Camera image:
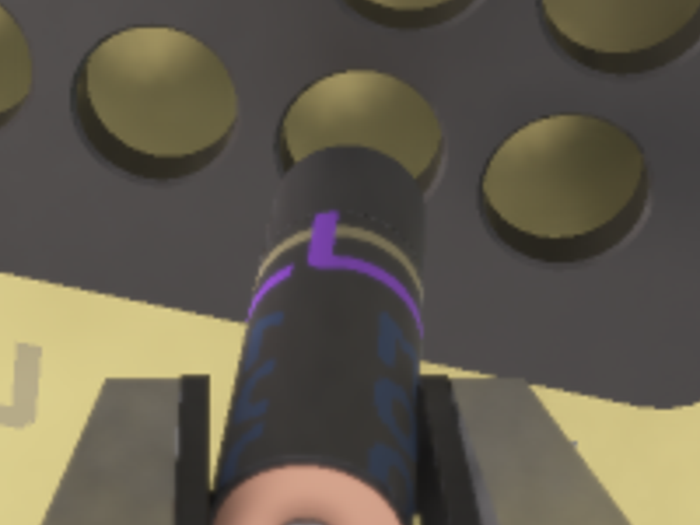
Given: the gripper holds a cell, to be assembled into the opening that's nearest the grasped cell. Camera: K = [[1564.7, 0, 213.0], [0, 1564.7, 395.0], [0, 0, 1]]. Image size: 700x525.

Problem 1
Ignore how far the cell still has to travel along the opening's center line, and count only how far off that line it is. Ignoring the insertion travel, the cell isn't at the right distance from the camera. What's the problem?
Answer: It's too close to the camera.
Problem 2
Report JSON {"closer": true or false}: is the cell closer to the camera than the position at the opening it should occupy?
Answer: {"closer": true}
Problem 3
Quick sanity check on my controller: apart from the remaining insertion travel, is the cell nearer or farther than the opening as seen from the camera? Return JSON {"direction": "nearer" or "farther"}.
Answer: {"direction": "nearer"}
